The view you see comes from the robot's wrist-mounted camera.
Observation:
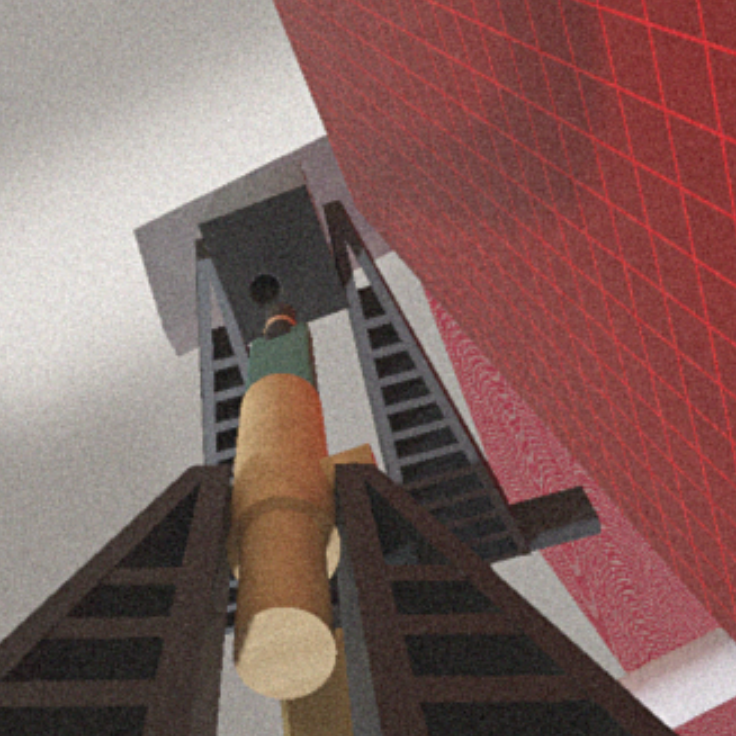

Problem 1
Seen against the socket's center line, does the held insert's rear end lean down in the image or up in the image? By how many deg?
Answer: 0°
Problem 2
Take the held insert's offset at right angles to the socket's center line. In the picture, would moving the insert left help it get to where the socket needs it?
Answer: Yes
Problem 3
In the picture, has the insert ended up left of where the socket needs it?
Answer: No
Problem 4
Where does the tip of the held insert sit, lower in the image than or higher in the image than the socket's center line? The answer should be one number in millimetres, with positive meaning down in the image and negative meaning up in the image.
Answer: 0
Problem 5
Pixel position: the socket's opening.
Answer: (265, 289)
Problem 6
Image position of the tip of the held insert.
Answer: (281, 315)
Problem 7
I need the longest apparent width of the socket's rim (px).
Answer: 31 px
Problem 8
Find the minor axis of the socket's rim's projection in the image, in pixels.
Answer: 30 px
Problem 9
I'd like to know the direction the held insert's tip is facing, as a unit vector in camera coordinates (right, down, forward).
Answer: [-0.01, -0.26, 0.97]
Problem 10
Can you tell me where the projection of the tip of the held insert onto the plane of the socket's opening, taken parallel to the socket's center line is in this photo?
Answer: (280, 289)
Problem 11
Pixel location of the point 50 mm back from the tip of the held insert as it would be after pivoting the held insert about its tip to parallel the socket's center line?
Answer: (282, 425)
